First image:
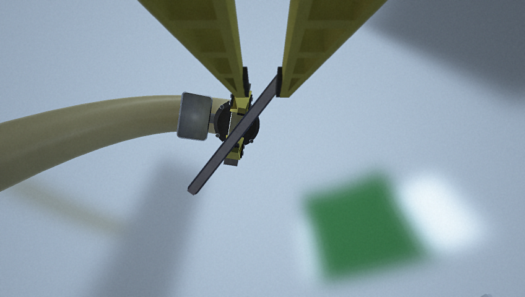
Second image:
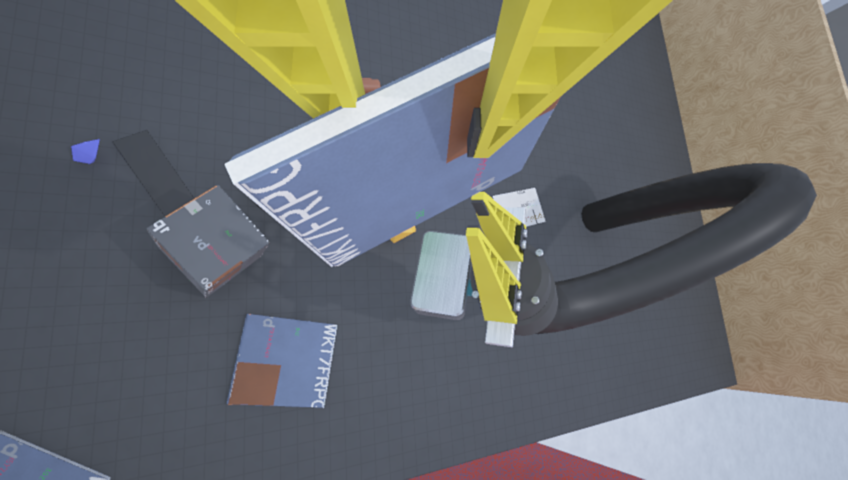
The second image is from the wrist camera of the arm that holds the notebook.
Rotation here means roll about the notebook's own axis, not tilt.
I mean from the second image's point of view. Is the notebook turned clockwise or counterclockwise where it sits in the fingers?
Counterclockwise
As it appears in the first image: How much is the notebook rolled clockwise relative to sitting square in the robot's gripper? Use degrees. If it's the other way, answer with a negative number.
28.7
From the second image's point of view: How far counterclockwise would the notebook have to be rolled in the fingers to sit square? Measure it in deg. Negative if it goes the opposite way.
-28.7
